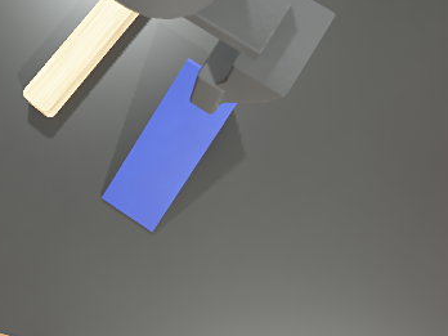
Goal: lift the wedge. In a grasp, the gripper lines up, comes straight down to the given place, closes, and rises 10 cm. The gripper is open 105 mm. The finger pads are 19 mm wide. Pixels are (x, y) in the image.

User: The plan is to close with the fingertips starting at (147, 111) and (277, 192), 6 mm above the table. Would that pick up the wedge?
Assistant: Yes.
